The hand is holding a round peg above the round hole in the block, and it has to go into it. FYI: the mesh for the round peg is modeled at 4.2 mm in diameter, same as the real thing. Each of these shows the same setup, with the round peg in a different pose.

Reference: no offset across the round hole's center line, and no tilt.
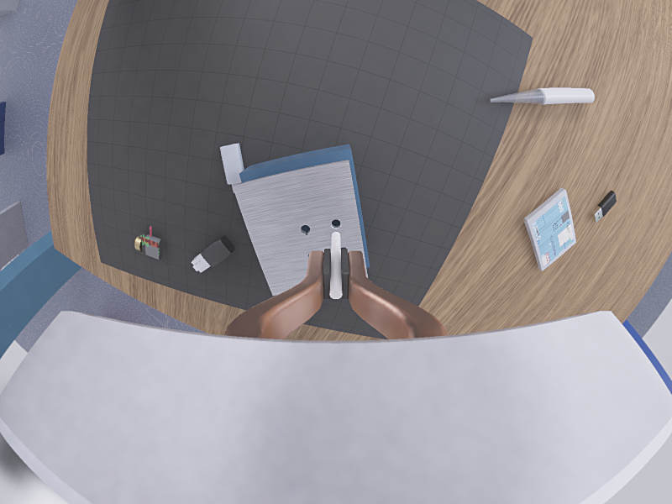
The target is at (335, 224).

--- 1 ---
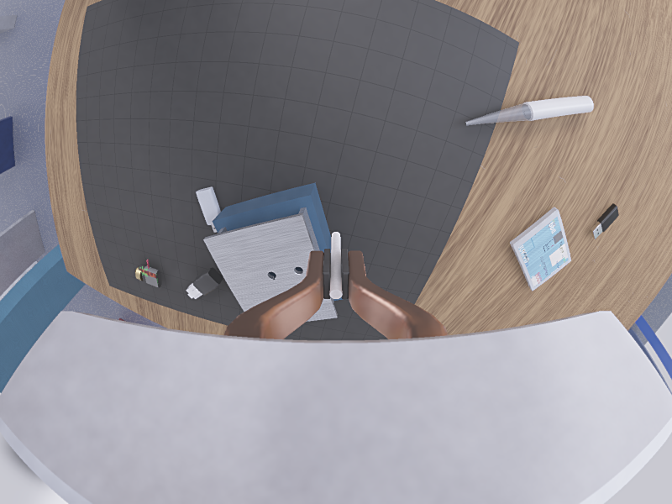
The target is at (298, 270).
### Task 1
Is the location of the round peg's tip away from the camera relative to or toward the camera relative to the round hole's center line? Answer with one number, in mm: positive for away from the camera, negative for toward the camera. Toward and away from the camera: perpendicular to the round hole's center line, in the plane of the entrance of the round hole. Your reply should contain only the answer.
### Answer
-29.4
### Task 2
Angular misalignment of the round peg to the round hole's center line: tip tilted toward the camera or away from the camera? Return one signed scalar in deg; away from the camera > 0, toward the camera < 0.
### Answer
+3
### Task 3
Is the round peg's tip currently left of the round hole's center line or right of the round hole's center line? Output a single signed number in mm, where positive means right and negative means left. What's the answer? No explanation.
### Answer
+15.3

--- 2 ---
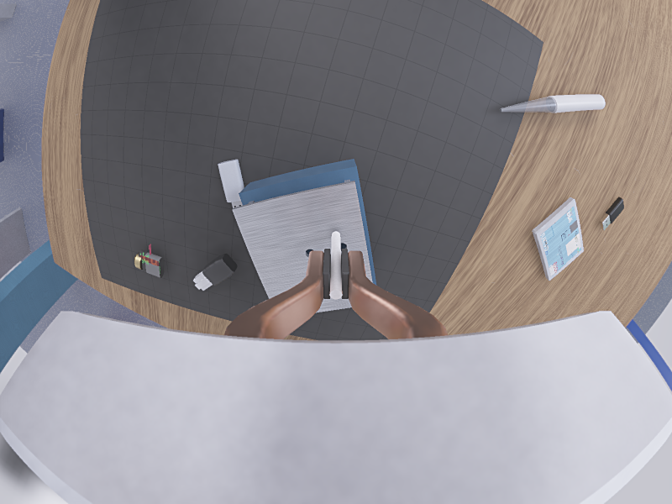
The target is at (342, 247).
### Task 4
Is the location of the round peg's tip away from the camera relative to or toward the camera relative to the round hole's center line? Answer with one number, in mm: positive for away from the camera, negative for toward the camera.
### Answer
-8.0
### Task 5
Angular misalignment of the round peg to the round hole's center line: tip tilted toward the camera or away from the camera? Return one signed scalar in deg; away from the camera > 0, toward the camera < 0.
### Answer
0
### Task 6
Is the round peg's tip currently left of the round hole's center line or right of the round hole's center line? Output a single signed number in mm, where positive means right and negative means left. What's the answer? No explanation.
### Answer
-2.8
